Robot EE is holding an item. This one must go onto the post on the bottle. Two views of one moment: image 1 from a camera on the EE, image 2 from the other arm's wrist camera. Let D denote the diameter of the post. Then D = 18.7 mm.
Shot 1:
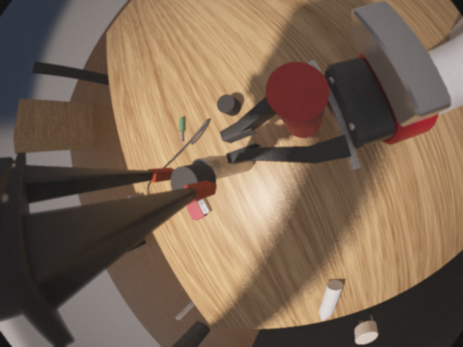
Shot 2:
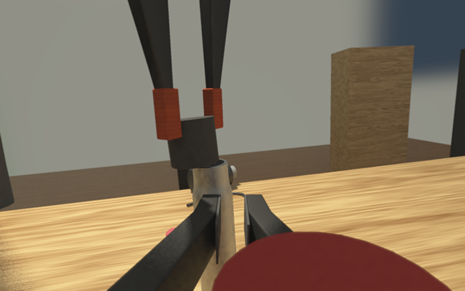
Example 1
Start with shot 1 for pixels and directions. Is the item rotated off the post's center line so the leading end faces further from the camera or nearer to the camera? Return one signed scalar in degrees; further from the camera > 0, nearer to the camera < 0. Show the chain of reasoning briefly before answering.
If it were straight, the item would be seen about 35° from end-on
It's seen about 36° from end-on
Its rear end leans 36 - 35 = 1° further from the camera, so its leading end points nearer to the camera
Answer: -1

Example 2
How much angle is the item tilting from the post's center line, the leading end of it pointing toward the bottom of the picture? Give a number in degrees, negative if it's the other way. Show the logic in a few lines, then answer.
Leading end at [202, 178]
20 mm back along its center line: [186, 183]
If it were straight, that would be at [186, 182]
The difference has a component of 1.4 px toward the bottom of the picture
At about 1.47 px/mm, that's 1.4 / 1.47 = 1.0 mm
Its rear end leans asin(1.0 / 20) = 3° that way, so its leading end points toward the top of the picture
Answer: -3

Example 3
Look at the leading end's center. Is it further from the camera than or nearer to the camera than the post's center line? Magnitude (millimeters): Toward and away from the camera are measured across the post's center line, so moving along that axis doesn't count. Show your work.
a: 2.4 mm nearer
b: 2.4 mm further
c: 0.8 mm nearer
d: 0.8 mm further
Shot 1: leading end at [202, 178], post at [199, 170]
Shot 2: leading end at [195, 162], post at [209, 162]
Let g be the gap along the axis, d the offset away from shot 1's camera, and s the offset downward in shot 1
s ≈ 7.2 mm
In shot 1 it looks -1.8 mm out along the axis: 0.59 g + 0.81 d - 0.04 s = -1.8
In shot 2 it looks 0.6 mm out along the axis: 0.97 g + 0.24 d + 0.06 s = 0.6
Solving: g = 0.8 mm, d = -2.4 mm
Answer: a

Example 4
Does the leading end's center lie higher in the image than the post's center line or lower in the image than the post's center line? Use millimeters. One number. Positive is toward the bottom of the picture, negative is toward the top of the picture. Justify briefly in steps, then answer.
Leading end at [202, 178], post at [199, 170]
Gap along the axis ≈ 0.7 mm
Pushed straight on, it lands at [203, 178]
Its miss has a component of 9.1 px toward the bottom of the picture
Scale that way ≈ 1.28 px/mm
Offset = 9.1 / 1.28 = 7.1 mm
Answer: 7.1
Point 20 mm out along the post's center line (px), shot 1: [182, 172]
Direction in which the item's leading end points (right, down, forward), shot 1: [0.43, -0.15, 0.89]
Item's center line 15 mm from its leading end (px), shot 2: [191, 134]
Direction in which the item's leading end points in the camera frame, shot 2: [0.11, 0.98, 0.17]
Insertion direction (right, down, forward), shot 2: [0.06, 0.98, 0.19]
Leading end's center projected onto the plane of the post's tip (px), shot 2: [195, 164]

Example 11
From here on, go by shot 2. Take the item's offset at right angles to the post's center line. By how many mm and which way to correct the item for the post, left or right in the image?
7.5 mm right
